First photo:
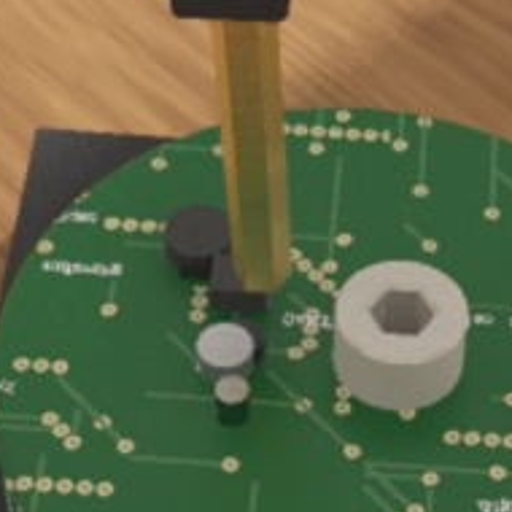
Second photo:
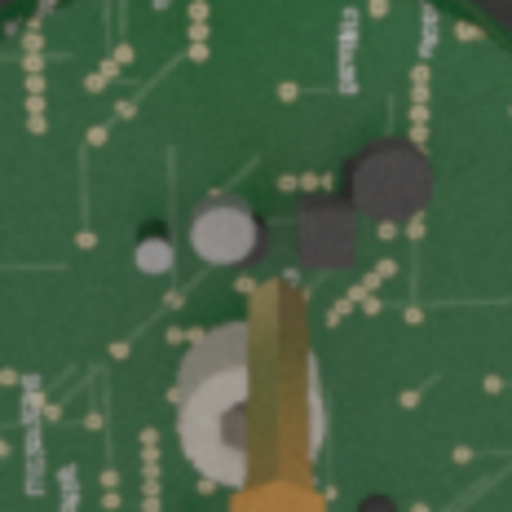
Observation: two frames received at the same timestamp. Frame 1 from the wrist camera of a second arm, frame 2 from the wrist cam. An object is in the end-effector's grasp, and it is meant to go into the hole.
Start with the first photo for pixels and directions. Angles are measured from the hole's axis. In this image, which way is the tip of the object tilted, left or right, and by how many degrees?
Right, 2 degrees
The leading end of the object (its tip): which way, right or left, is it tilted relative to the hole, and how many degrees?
Right, 2°
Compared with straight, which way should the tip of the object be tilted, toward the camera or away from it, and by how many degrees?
Toward the camera, 4°
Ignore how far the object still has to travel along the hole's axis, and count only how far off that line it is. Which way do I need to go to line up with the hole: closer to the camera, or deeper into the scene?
Closer to the camera.
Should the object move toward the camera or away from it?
toward
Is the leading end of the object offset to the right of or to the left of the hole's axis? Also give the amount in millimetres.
Left, 14 mm
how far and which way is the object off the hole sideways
14 mm left
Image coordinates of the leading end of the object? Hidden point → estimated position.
(263, 272)
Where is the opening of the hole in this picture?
(402, 309)
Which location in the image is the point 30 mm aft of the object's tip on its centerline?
(248, 73)
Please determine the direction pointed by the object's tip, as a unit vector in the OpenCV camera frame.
[0.01, 0.53, 0.85]
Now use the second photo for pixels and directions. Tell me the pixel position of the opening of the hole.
(252, 429)
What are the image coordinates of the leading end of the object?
(278, 304)
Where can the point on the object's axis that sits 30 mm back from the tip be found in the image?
(278, 496)
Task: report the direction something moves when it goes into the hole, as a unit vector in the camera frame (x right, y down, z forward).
[-0.06, -0.39, 0.92]
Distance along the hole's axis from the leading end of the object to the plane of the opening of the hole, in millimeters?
1 mm
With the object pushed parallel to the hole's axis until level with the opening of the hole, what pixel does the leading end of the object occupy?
(277, 295)
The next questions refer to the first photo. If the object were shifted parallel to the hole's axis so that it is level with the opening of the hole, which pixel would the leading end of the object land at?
(263, 282)
